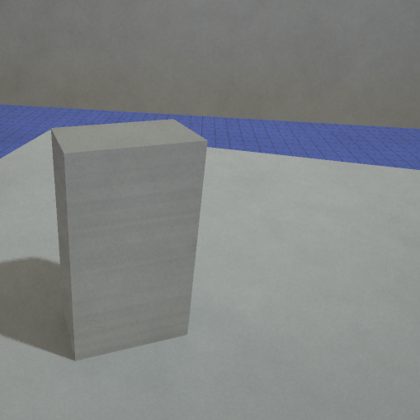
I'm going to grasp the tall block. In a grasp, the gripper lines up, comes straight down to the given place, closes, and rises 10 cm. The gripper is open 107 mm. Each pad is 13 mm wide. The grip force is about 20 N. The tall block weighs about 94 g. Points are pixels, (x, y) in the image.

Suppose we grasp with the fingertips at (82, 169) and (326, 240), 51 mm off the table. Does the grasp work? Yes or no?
No
